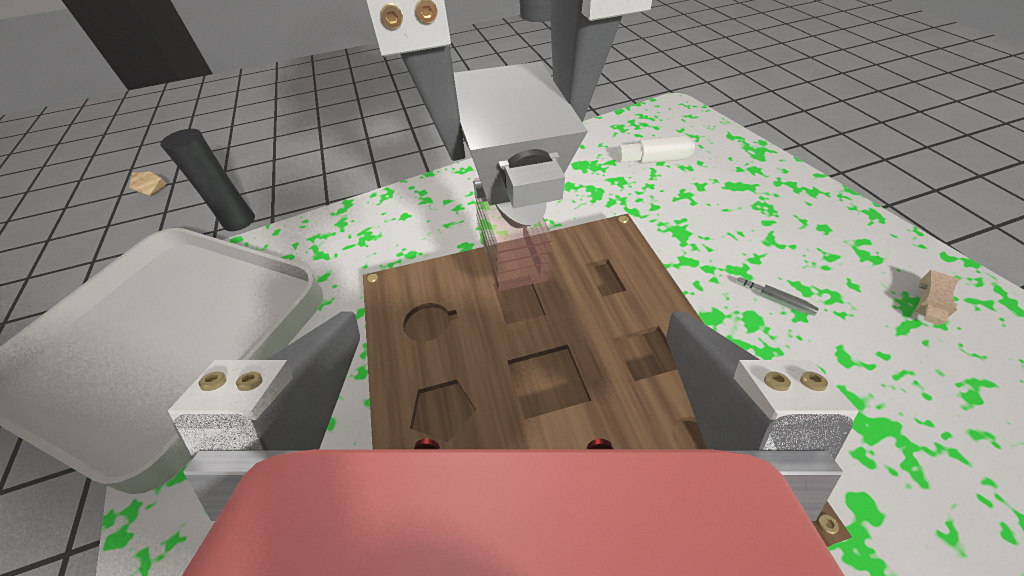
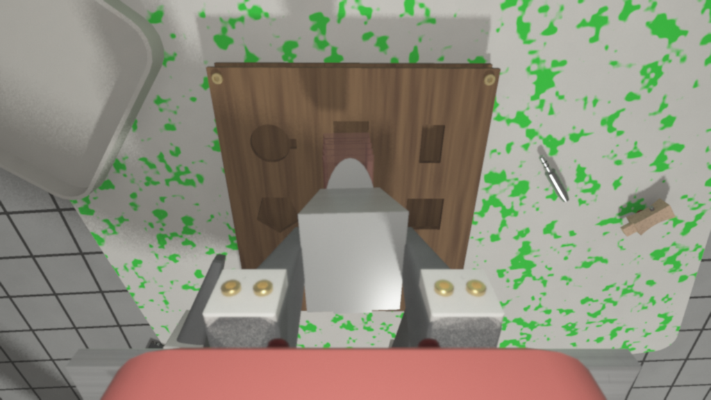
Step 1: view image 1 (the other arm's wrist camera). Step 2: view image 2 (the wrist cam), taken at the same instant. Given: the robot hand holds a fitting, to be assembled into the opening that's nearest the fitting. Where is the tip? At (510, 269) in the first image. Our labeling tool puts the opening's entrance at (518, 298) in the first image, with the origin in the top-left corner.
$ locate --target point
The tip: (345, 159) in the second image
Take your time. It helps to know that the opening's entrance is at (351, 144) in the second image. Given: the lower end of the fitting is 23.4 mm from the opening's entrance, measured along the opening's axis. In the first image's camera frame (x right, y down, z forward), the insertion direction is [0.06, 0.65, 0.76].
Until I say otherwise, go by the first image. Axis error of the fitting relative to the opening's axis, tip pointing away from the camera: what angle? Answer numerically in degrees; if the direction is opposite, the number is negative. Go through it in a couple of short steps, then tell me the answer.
If it were straight, the fitting would be seen about 43° from end-on
It's seen about 40° from end-on
Its rear end leans 43 - 40 = 3° towards the camera, so its tip points away from the camera
=> 3
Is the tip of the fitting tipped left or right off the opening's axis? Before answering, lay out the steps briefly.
Tip at (510, 269)
50 mm back along its center line: (510, 186)
If it were straight, that would be at (502, 182)
The difference has a component of 7.7 px right
At about 2.58 px/mm, that's 7.7 / 2.58 = 3.0 mm
Its rear end leans asin(3.0 / 50) = 3° that way, so its tip points left
=> left
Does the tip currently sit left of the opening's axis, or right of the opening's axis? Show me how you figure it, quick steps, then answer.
Tip at (510, 269), opening at (518, 298)
Gap along the axis ≈ 23.4 mm
Pushed straight in, it lands at (513, 300)
Its miss has a component of 5.0 px left
Scale that way ≈ 1.93 px/mm
Offset = 5.0 / 1.93 = 2.6 mm
=> left
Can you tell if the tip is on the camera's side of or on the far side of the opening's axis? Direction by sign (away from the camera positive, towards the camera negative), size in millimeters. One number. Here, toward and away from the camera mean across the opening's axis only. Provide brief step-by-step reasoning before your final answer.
The first image: tip at (510, 269), opening at (518, 298)
The second image: tip at (345, 159), opening at (351, 144)
Let g be the gap along the axis, d the offset away from the first image's camera, and s the offset to the right in the first image
s ≈ -2.6 mm
In the first image it looks 14.1 mm out along the axis: 0.63 g + 0.78 d + 0.01 s = 14.1
In the second image it looks 8.5 mm out along the axis: 0.35 g - 0.92 d + 0.17 s = 8.5
Solving: g = 23.4 mm, d = -0.8 mm
=> -0.8
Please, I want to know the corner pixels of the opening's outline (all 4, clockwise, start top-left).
(492, 283), (529, 274), (545, 314), (506, 324)
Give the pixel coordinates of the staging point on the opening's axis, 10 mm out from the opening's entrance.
(517, 286)
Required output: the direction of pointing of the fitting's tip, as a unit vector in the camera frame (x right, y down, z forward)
[0.00, 0.62, 0.79]
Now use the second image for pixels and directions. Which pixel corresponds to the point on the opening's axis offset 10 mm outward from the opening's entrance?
(350, 150)
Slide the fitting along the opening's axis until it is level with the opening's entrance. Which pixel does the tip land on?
(346, 144)
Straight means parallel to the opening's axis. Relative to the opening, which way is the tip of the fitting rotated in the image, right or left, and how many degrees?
Left, 3 degrees
